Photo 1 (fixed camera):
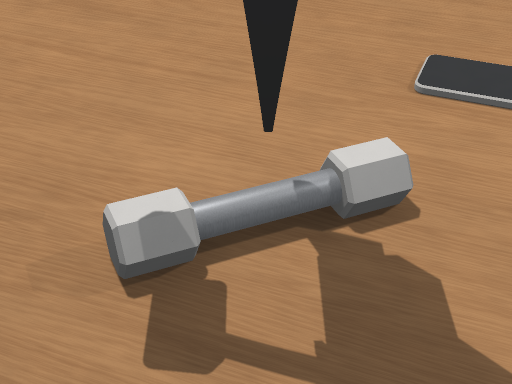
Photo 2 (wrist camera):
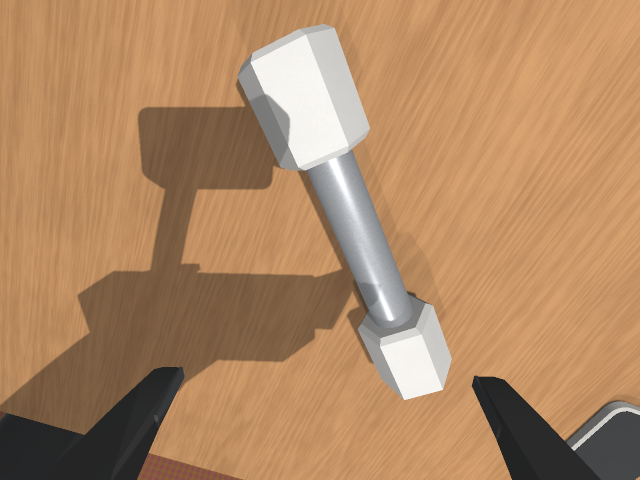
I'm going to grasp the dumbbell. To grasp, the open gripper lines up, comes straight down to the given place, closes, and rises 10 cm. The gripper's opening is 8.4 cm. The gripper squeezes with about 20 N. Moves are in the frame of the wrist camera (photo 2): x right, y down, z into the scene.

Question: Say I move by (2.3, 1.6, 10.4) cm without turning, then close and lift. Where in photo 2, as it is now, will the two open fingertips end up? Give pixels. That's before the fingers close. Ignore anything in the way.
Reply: (291, 330) and (432, 334)

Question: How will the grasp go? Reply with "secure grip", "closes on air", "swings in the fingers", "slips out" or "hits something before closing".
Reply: hits something before closing
